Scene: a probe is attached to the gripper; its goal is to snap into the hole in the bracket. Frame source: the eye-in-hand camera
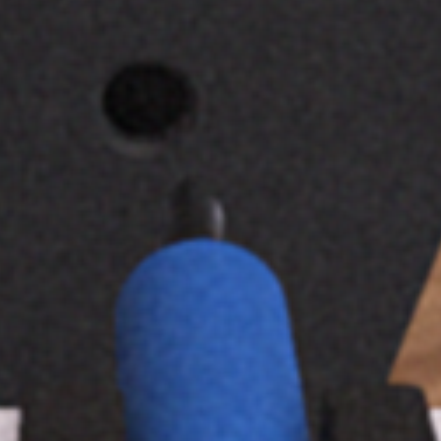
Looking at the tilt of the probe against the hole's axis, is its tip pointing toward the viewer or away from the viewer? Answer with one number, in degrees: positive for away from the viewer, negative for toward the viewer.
3.1

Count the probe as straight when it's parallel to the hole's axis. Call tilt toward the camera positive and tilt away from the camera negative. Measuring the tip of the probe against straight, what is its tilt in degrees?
-3.1°

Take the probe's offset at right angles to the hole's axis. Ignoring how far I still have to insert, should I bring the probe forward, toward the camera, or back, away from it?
I should bring it forward.

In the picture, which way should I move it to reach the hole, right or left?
left

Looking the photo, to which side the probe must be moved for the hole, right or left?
Left

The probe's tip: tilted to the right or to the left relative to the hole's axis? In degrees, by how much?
0.4° right
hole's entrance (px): x=144, y=107
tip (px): x=185, y=182
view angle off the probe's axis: 22.8°
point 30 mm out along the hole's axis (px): x=162, y=294
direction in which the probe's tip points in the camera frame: [-0.01, -0.52, 0.85]
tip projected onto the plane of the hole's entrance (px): x=177, y=118
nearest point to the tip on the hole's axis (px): x=150, y=171
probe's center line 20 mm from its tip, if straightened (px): x=202, y=314
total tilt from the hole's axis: 3.2°
